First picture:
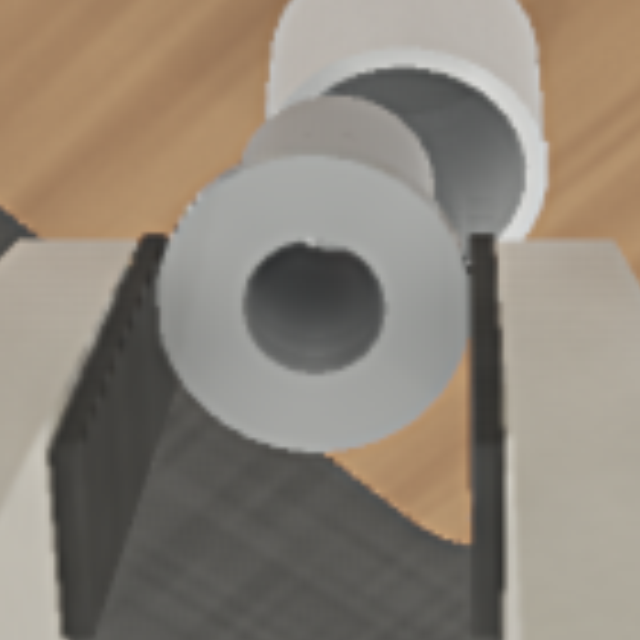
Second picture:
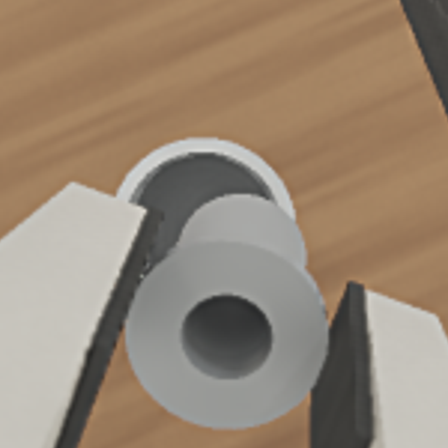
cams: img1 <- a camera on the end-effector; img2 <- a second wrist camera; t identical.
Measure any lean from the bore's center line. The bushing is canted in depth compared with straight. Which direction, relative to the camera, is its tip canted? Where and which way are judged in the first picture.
Away from the camera

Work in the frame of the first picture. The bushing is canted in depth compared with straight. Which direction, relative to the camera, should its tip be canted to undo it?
Toward the camera

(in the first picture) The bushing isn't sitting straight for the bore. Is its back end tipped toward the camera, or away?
Toward

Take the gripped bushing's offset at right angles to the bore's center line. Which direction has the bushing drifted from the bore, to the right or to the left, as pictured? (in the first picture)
It has drifted to the left.

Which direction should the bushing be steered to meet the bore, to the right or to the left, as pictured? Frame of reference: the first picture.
It should be steered to the right.

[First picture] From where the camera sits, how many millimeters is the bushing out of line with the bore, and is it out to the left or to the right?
4.3 mm, to the left

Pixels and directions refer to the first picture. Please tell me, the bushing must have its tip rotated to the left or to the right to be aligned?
To the left.

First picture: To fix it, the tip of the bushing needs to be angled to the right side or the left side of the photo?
It needs to be angled to the left side.

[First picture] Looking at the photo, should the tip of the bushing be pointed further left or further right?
It should be pointed further left.
